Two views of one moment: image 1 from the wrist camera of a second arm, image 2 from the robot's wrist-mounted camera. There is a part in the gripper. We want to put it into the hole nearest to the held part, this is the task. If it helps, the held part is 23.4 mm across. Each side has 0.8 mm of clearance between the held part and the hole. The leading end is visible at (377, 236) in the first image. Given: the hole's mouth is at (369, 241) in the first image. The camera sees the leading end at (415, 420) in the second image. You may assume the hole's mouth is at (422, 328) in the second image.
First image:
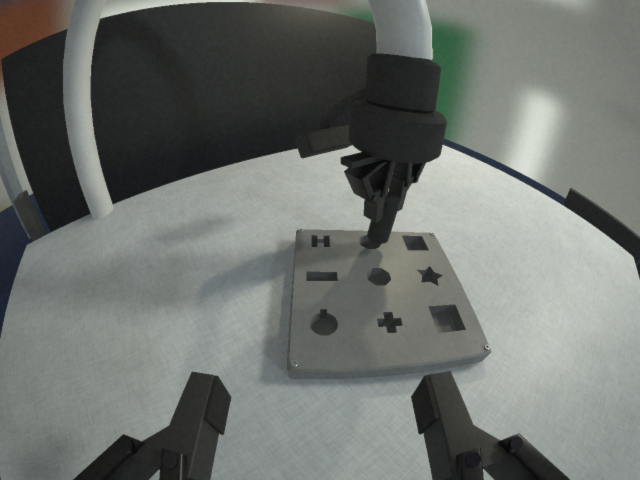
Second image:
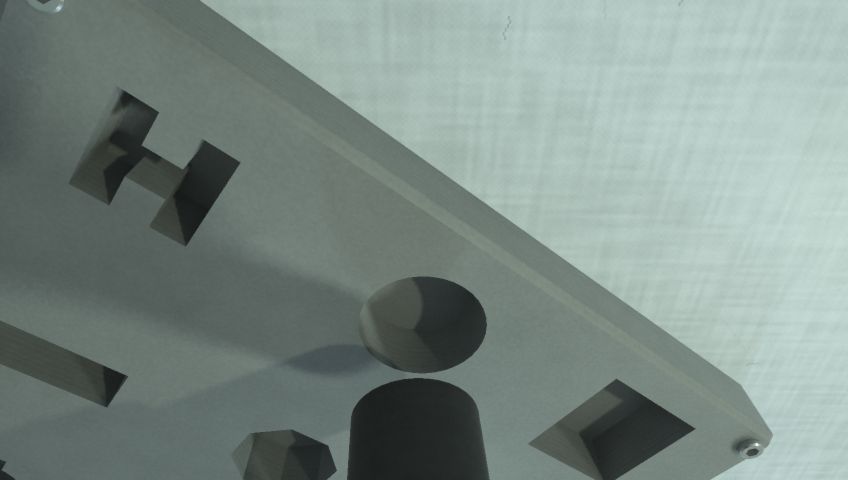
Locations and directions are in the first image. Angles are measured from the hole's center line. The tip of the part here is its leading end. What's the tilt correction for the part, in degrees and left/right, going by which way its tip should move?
3.3° right
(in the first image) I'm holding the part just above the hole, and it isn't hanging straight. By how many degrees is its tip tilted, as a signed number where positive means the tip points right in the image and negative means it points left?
-3.3°
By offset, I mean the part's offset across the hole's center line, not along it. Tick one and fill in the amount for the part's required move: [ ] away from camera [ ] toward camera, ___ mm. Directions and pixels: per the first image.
Away from camera, 6.8 mm
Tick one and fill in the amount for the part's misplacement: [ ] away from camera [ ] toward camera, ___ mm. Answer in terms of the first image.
Toward camera, 6.8 mm
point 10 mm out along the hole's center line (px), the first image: (371, 234)
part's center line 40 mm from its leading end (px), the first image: (387, 204)
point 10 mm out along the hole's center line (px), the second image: (423, 365)
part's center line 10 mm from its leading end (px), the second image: (417, 471)
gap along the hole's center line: 14.1 mm
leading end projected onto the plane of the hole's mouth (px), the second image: (415, 364)
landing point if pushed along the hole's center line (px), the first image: (375, 247)
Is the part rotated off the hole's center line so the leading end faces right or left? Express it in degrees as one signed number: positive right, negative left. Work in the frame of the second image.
-2.3
